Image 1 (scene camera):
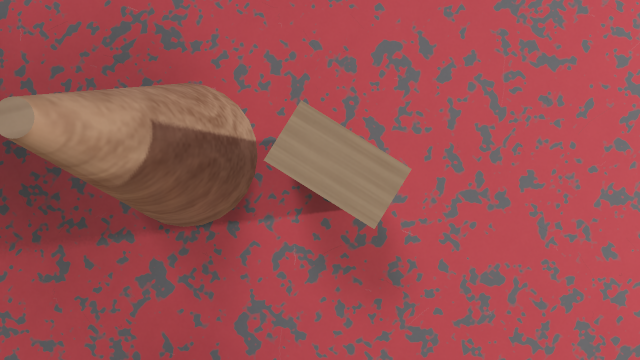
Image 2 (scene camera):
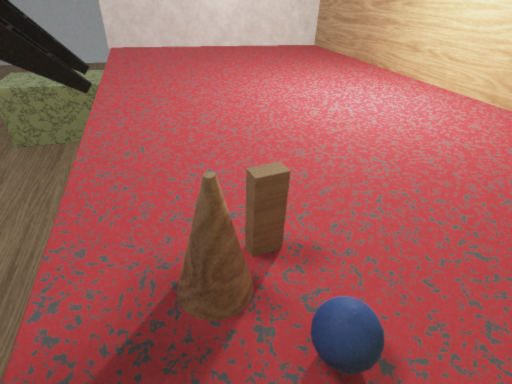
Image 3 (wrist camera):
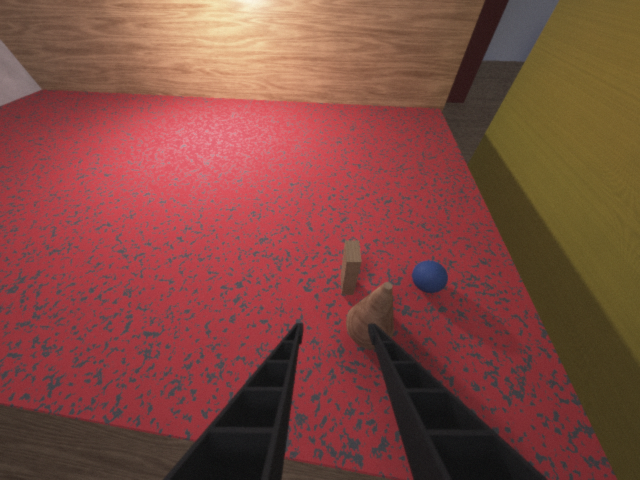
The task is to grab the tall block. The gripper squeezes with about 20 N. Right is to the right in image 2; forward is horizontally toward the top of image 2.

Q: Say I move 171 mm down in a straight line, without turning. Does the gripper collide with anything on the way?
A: No
